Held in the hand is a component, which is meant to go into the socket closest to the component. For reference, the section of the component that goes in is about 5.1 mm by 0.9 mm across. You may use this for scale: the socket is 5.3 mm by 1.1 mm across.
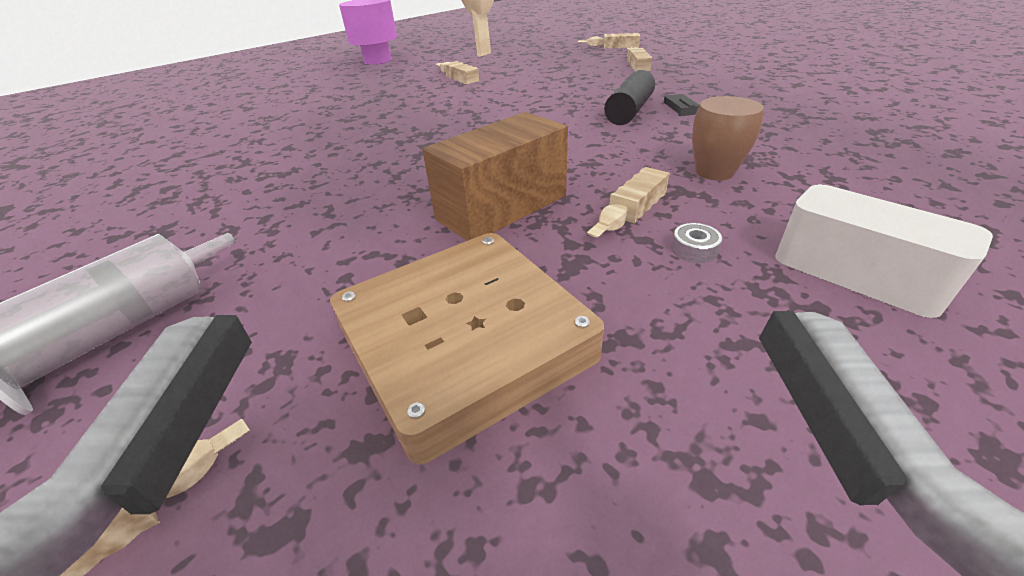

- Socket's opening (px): [491, 281]
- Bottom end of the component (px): [484, 54]
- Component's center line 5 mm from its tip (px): [482, 29]
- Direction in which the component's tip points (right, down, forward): [0.10, 0.81, 0.57]
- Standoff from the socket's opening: 64.6 mm
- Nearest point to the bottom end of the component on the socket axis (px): [468, 58]
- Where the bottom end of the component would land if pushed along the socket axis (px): [503, 276]
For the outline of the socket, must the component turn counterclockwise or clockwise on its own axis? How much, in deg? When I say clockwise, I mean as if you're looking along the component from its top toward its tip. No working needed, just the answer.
Clockwise, 28°
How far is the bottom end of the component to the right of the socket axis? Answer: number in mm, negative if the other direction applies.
3.7
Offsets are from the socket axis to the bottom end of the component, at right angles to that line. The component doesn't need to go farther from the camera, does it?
No, it doesn't.
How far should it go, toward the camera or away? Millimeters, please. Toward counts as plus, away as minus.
+2.2 mm
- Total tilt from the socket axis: 5°
